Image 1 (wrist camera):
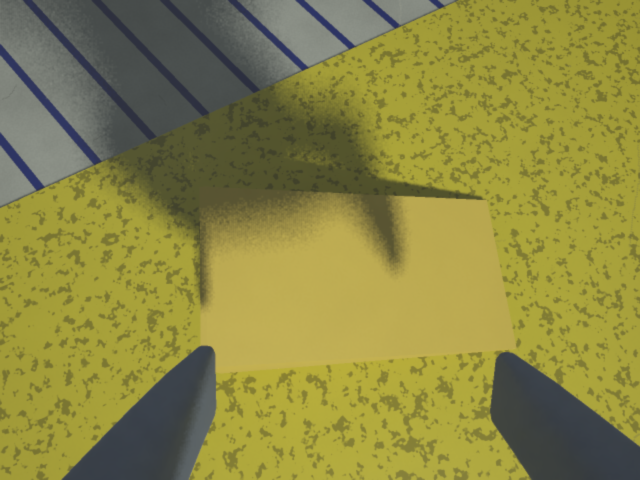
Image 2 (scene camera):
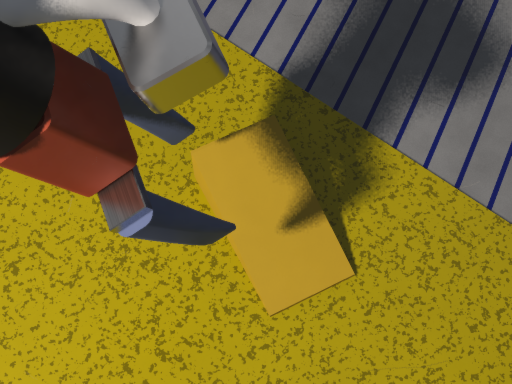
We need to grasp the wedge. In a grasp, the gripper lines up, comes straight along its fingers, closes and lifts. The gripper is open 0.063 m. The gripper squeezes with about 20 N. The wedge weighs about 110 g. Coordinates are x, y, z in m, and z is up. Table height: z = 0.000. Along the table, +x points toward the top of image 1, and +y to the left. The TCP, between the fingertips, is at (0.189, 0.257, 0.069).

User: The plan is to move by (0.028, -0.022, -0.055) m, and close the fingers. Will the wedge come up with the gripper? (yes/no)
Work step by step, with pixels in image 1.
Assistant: Open fingertips: (312, 303) and (490, 307)
Their height above the table: 0.014 m
Way in: a finger hits the wedge at (301, 346).
Answer: no

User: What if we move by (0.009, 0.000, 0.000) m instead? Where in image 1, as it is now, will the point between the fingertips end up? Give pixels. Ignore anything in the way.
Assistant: (353, 344)

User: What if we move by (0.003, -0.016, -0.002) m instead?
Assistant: (421, 371)
